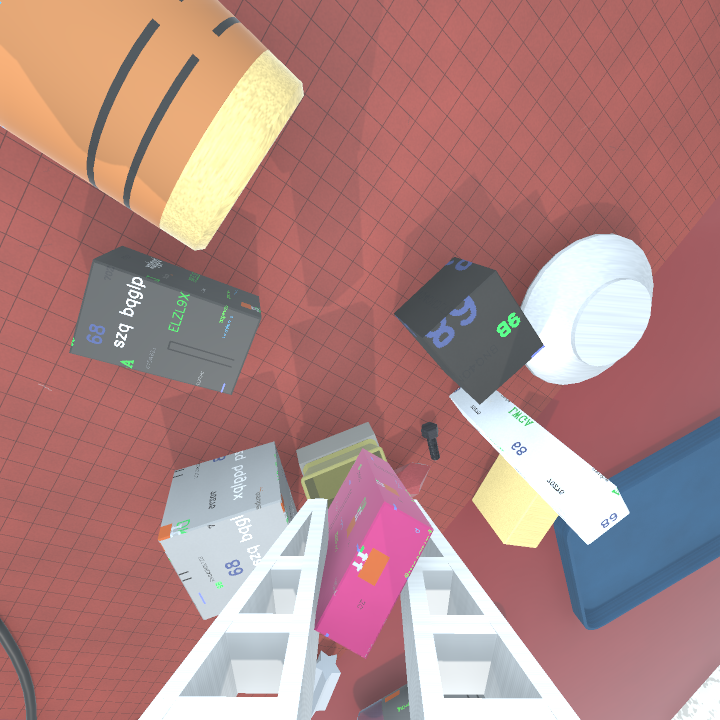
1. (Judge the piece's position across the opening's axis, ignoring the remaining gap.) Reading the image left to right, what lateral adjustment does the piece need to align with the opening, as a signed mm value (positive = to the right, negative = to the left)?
-2.4 mm

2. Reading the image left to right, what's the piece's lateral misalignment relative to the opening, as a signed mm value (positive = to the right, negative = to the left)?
+2.4 mm

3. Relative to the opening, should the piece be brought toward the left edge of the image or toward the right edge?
It should be brought toward the left edge.

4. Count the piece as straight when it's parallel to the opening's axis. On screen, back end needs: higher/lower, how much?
Higher, 6°

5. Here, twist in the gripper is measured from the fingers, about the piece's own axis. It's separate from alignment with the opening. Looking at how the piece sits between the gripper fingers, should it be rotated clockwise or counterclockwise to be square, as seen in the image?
Counterclockwise

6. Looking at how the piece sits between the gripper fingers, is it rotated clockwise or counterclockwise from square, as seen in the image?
Clockwise

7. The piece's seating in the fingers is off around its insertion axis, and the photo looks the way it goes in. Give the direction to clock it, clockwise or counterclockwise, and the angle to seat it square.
counterclockwise, 29°

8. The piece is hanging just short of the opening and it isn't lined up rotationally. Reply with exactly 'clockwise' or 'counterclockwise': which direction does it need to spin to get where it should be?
clockwise

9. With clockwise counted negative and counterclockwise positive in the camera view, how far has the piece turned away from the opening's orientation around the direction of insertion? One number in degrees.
+39°

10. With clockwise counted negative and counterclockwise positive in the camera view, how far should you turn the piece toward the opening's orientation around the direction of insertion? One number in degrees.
-39°
